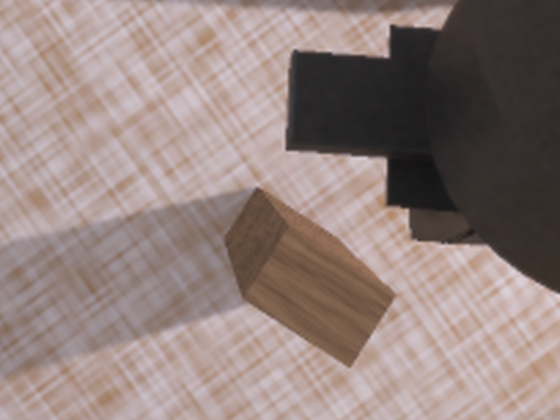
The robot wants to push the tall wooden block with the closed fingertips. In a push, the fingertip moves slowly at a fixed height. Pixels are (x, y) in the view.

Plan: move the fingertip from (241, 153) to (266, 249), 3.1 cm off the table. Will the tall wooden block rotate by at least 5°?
Yes.

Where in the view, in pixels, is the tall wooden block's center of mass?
(296, 262)
